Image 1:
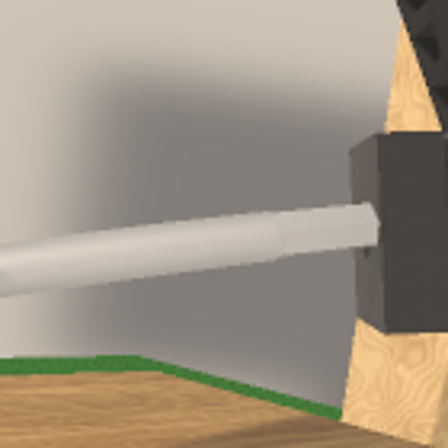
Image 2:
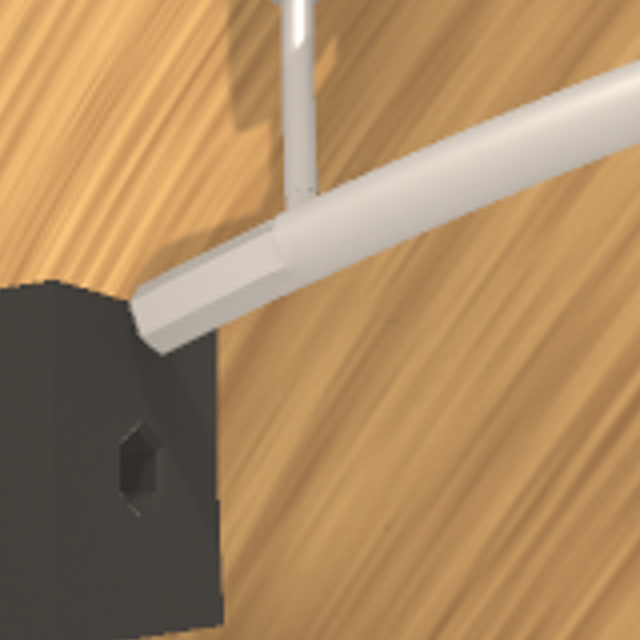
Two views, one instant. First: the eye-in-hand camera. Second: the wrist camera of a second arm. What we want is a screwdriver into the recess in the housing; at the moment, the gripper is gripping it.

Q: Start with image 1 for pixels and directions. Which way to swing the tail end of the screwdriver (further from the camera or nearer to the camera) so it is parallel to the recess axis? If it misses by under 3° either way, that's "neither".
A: Further
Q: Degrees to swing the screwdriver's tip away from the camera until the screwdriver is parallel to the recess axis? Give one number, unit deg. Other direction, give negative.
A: -19
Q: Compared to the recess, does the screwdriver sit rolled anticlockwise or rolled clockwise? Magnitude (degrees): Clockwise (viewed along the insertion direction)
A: 8° anticlockwise
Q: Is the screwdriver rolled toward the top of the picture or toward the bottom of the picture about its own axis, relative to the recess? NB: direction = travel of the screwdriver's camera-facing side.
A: Up
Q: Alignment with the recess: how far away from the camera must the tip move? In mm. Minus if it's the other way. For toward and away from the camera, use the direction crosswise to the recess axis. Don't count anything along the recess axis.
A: +8.5
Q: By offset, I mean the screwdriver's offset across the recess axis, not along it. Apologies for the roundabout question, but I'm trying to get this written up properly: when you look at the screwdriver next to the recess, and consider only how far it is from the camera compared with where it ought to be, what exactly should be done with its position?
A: Move it farther from the camera
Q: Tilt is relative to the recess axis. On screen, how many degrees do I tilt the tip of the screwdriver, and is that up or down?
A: 3°, down
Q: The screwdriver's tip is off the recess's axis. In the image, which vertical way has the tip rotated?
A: Up
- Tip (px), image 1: (370, 225)
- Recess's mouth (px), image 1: (365, 233)
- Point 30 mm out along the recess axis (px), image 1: (66, 251)
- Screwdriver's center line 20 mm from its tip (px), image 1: (161, 249)
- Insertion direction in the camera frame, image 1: [1.00, -0.06, 0.06]
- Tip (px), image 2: (146, 322)
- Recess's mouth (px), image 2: (143, 470)
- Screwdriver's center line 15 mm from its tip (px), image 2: (368, 214)
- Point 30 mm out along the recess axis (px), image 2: (636, 438)
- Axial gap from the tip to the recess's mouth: 0.7 mm
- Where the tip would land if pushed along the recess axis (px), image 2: (136, 323)
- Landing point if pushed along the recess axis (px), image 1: (378, 224)
